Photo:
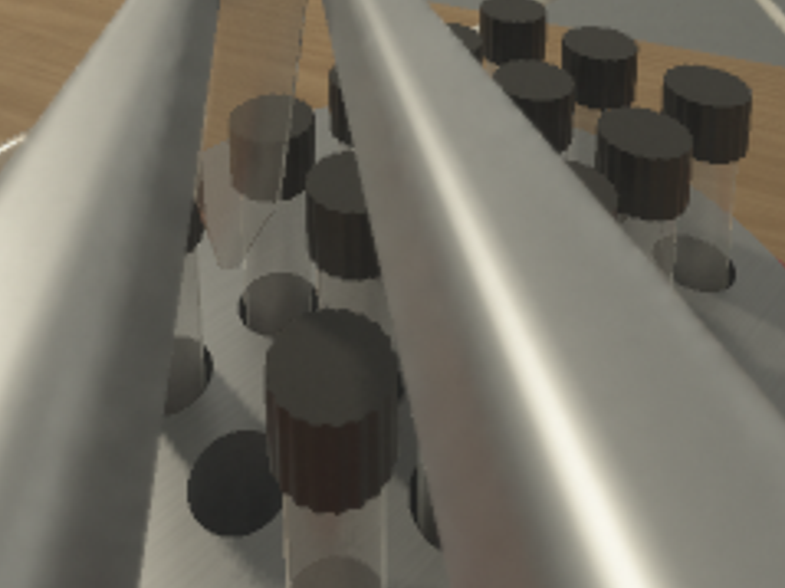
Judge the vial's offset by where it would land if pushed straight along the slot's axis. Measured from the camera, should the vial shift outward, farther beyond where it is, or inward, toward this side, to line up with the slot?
Inward
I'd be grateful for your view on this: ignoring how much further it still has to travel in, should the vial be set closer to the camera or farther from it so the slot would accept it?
closer
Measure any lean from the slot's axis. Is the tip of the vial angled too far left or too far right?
Too far left
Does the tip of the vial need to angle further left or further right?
Further right
